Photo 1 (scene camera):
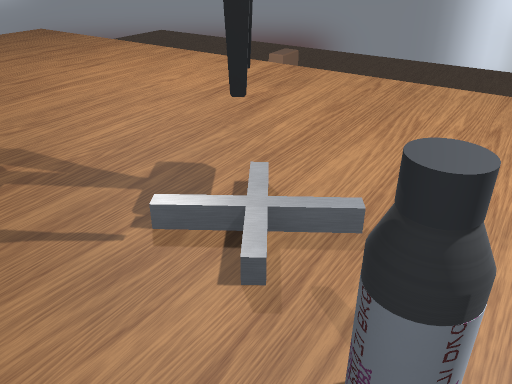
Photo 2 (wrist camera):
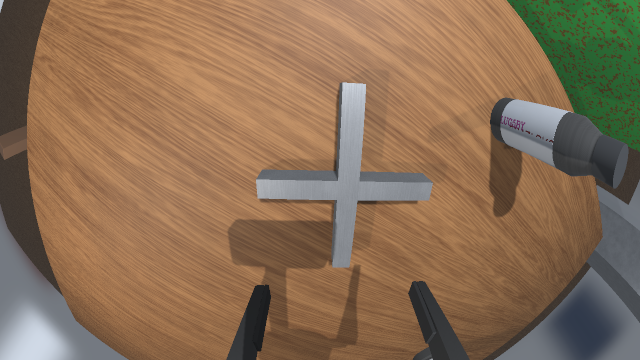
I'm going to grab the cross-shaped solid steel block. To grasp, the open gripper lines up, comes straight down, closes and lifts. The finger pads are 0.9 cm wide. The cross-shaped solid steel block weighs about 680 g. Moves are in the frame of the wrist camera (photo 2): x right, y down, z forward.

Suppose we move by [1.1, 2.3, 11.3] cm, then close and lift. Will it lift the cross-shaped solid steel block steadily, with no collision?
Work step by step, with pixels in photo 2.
Open fingertips: [307, 258] and [376, 257]
Their height above the table: 1.0 cm
Way in: clear.
The fingers overlap it by 1.1 cm from their tips.
Width at the pads: 1.5 cm
Once gripped, the pads press on it head-on.
Weight: about 680 g
Center of mass: [346, 185], 7.5 cm horizontally from the middle of where it's gripped
That's more twist than the pads can resist.
Answer: No
